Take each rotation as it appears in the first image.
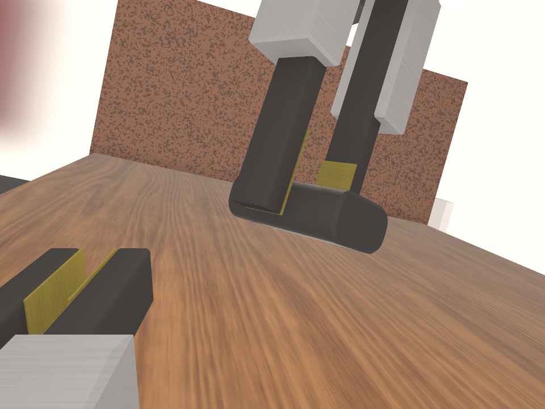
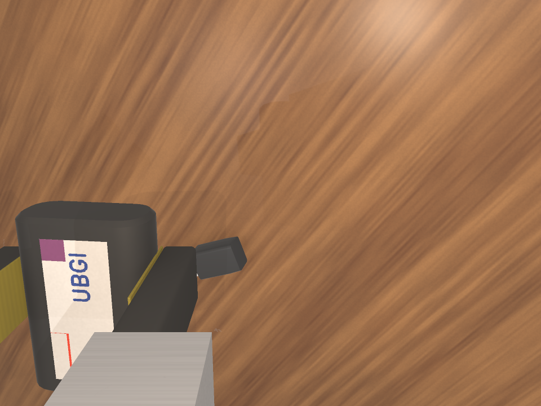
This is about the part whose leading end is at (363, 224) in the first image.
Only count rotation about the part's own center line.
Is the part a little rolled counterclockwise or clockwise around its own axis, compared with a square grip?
Counterclockwise
